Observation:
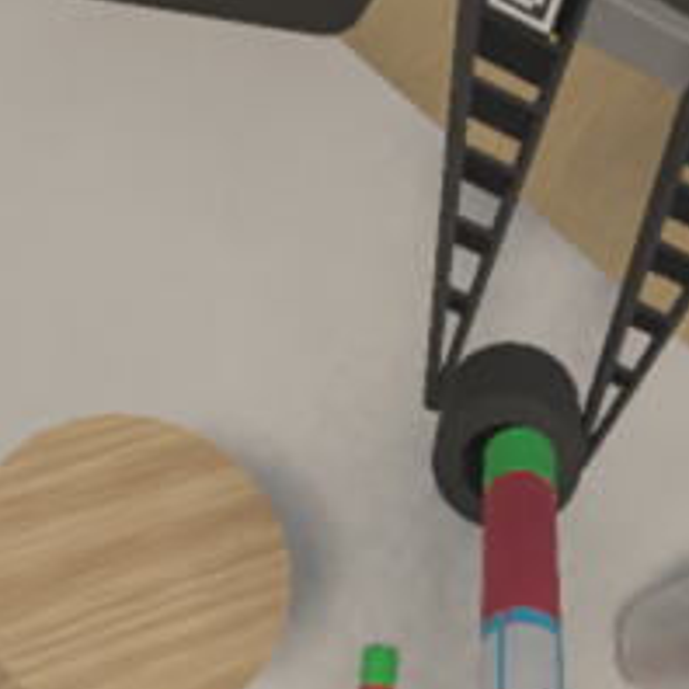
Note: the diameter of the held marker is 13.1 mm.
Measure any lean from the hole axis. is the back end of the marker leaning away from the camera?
yes
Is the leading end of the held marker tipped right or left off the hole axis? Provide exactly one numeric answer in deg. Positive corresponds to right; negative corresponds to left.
-2.0
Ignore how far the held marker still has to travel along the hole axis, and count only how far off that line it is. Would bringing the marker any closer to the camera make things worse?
Yes
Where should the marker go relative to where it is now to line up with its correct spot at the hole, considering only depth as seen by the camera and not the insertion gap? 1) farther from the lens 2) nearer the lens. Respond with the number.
1
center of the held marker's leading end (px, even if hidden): [519, 454]
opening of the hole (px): [506, 466]
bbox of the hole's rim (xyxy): [460, 423, 552, 506]
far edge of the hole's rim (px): [504, 506]
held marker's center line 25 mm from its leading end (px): [520, 533]
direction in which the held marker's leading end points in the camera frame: [0.01, -0.66, 0.75]
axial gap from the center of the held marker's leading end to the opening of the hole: 26.7 mm
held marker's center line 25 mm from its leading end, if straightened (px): [516, 518]
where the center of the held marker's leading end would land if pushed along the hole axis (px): [522, 397]
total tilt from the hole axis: 7.3°
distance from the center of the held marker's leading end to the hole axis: 15.9 mm
